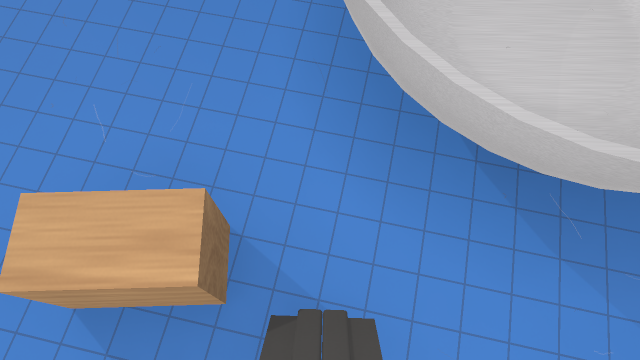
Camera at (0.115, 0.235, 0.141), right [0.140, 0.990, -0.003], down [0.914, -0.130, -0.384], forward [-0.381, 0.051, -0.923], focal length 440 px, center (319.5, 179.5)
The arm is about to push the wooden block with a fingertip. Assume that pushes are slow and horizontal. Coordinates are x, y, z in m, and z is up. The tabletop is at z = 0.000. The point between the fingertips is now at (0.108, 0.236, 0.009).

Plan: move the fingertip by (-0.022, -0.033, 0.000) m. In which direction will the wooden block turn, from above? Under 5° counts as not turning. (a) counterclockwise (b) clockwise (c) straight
c
